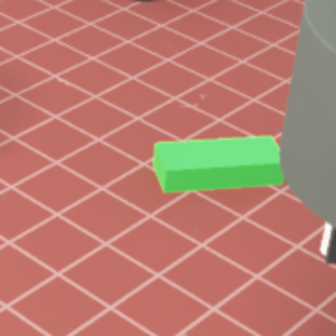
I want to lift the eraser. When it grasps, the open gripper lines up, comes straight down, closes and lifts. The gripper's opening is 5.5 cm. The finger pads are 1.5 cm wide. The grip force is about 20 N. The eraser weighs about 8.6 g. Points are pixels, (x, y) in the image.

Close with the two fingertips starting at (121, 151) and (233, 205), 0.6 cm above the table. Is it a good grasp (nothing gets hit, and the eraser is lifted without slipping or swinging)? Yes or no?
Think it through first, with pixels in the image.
Way in: clear.
The fingers overlap it by 0.4 cm from their tips.
They only catch its edge, so the first finger pushes it aside.
Answer: No
